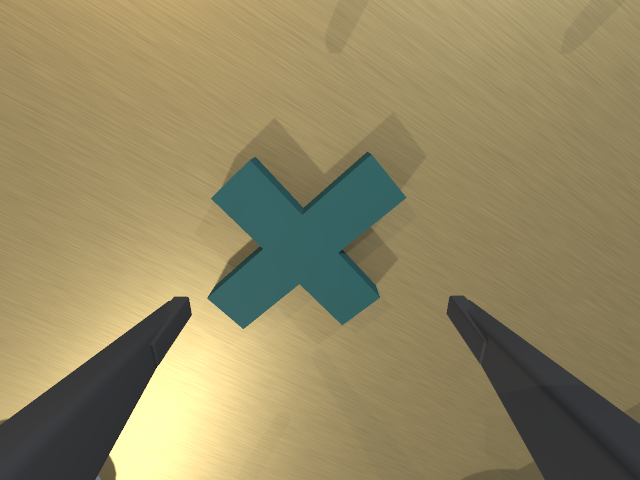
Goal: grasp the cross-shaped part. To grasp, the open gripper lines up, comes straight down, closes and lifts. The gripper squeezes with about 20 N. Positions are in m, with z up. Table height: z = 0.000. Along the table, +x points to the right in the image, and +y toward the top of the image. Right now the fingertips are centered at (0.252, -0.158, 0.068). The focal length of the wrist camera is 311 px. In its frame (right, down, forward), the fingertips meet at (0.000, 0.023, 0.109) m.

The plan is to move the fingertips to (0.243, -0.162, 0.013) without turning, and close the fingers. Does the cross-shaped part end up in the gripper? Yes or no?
No

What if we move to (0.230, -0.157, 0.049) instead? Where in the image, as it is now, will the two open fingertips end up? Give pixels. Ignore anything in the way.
(153, 275) and (374, 275)

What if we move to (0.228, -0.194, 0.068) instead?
(141, 384) and (371, 383)
